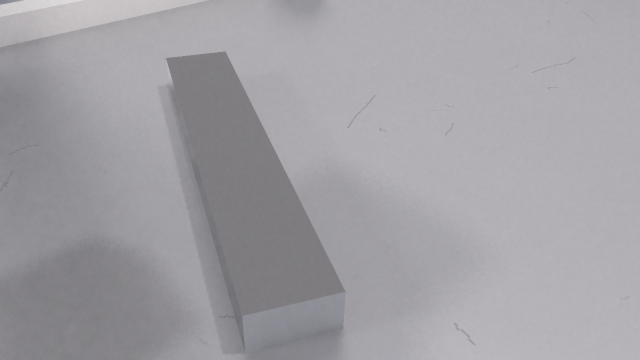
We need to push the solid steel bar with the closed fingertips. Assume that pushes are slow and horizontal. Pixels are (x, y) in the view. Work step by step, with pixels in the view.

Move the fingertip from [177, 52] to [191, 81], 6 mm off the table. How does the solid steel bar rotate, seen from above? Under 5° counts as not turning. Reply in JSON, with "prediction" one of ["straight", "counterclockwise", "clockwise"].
Center of mass: [232, 160]
The line of the push goes through the center of mass.
That leaves almost no lever to turn it.
Answer: {"prediction": "straight"}
